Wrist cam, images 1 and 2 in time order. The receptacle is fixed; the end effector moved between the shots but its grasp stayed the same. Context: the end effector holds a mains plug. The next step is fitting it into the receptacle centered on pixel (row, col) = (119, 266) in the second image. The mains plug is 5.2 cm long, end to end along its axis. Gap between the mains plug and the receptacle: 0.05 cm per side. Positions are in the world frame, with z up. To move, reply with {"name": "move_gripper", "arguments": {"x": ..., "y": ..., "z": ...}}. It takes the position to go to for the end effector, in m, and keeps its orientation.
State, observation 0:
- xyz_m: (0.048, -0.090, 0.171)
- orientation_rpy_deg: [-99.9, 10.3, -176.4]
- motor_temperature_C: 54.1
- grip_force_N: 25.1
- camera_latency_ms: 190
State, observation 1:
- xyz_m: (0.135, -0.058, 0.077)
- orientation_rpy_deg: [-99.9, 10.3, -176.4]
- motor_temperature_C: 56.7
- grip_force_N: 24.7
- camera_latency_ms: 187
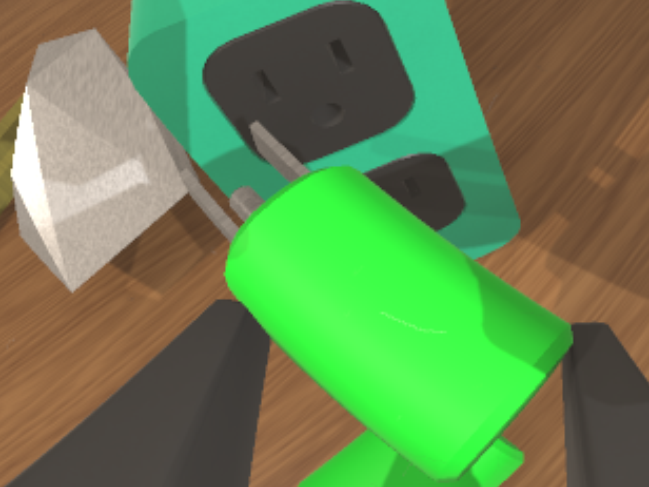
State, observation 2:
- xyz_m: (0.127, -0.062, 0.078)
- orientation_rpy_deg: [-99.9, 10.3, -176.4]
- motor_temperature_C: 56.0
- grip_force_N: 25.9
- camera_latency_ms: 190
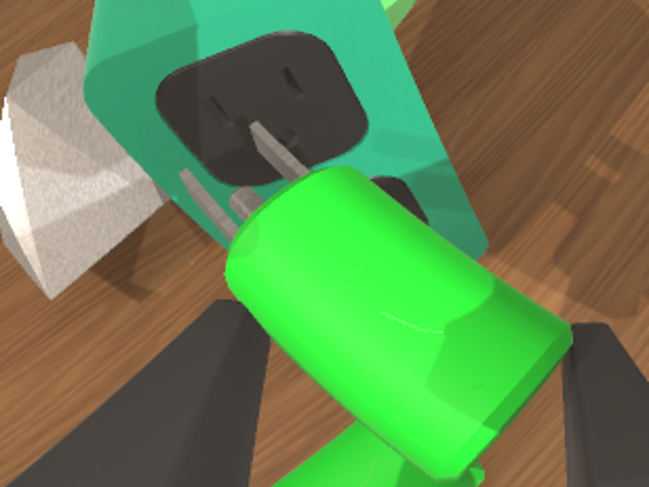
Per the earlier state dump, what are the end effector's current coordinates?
(0.127, -0.062, 0.078)
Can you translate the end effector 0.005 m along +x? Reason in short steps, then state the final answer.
Now at (0.127, -0.062, 0.078)
Move by (0.005, 0.000, 0.000)
x: 0.127 + 0.005 = 0.132
y: -0.062 + 0.000 = -0.062
z: 0.078 + 0.000 = 0.078
=> {"name": "move_gripper", "arguments": {"x": 0.132, "y": -0.062, "z": 0.078}}
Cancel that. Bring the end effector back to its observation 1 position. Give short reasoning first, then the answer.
Now at (0.127, -0.062, 0.078)
Move by (0.008, 0.004, -0.001)
x: 0.127 + 0.008 = 0.135
y: -0.062 + 0.004 = -0.058
z: 0.078 - 0.001 = 0.077
=> {"name": "move_gripper", "arguments": {"x": 0.135, "y": -0.058, "z": 0.077}}
